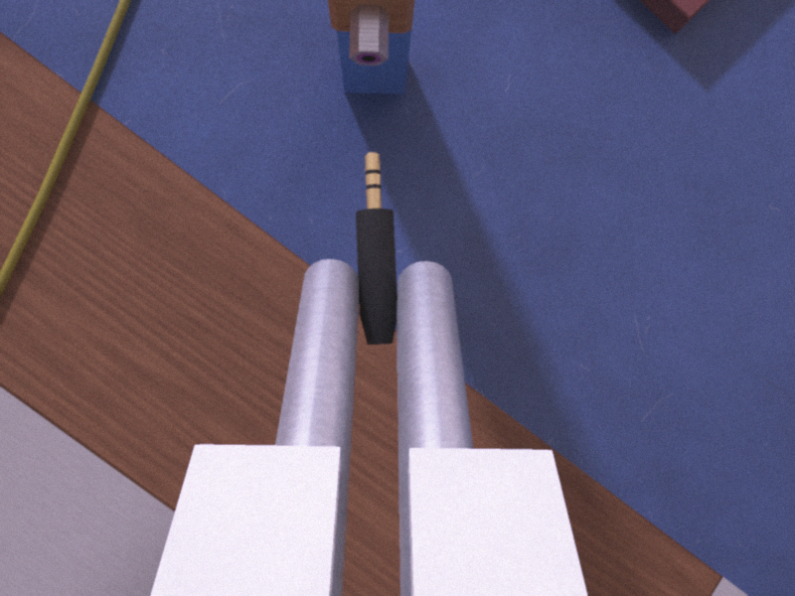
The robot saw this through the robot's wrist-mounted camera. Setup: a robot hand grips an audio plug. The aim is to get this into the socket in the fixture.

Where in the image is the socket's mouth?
[368, 58]

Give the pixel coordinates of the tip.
[372, 153]

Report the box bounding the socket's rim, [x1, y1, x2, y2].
[361, 55, 376, 61]

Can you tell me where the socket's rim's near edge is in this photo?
[368, 55]

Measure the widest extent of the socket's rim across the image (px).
15 px

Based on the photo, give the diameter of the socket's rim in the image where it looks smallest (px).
6 px

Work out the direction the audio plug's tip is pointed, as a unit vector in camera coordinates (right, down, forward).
[-0.04, -1.00, 0.08]

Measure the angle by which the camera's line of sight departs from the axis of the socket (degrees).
67°

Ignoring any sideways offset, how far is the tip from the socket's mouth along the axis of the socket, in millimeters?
26 mm

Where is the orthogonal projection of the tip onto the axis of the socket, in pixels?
[366, 160]

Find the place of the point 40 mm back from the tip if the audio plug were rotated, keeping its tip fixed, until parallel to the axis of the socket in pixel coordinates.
[368, 323]

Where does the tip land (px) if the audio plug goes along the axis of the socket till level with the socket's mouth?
[374, 48]

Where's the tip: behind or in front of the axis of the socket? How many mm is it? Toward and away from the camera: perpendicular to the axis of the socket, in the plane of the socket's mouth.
In front, 6 mm

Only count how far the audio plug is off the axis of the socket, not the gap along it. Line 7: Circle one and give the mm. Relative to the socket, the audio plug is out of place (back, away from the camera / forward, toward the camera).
Forward, toward the camera, 6 mm

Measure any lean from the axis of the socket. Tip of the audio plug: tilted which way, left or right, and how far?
4° to the left

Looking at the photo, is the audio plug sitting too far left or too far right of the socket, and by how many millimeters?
Too far right, 1 mm

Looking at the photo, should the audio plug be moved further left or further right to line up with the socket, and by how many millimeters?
Further left, 1 mm
